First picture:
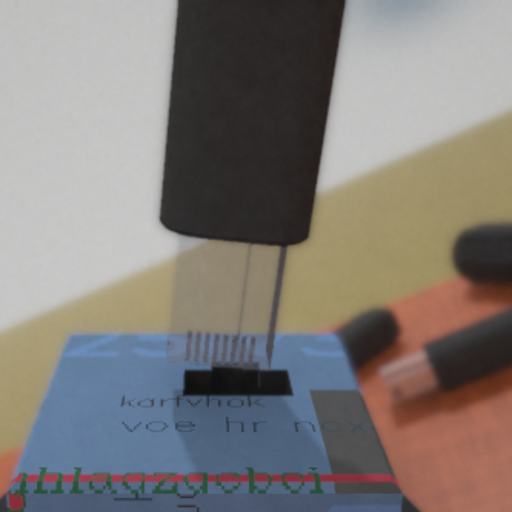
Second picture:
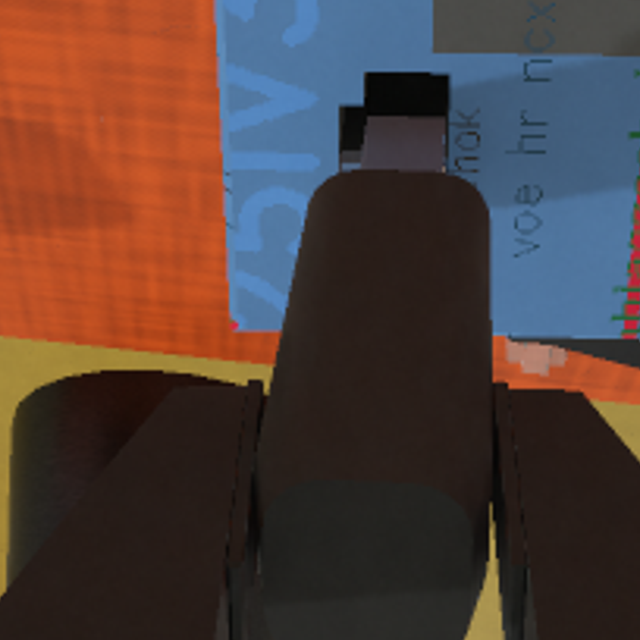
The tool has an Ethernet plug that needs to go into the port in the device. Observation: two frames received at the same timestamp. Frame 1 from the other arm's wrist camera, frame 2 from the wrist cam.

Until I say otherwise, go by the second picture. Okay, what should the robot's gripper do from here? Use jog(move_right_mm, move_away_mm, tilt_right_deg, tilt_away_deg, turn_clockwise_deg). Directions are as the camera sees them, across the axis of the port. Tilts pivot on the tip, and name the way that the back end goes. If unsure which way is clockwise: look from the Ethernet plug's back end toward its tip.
jog(0.0, -2.3, 2, 6, 0)
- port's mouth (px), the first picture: [237, 382]
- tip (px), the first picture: [217, 356]
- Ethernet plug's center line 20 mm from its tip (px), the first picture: [238, 180]
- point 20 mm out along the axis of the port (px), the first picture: [240, 211]
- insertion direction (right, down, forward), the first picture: [0.00, 0.91, 0.41]
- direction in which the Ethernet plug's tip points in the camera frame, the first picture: [-0.10, 0.92, 0.39]
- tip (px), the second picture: [405, 177]
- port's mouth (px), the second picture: [406, 135]
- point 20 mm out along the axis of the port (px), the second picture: [402, 263]
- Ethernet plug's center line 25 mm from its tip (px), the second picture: [391, 322]
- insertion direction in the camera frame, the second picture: [0.03, -0.54, 0.84]
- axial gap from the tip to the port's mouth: 3 mm
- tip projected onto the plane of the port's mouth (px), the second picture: [406, 158]
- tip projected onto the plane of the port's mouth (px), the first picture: [216, 382]
